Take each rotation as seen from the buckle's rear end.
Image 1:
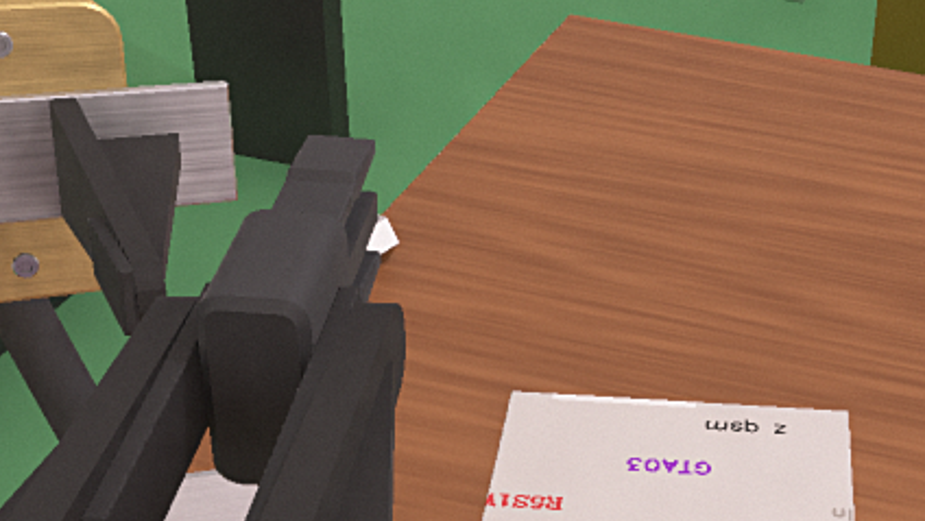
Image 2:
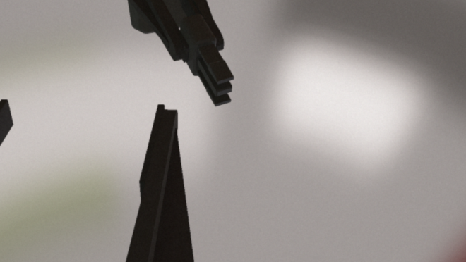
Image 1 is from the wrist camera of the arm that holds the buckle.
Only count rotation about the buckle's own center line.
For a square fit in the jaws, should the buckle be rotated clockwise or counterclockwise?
Counterclockwise
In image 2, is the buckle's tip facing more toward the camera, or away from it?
Toward
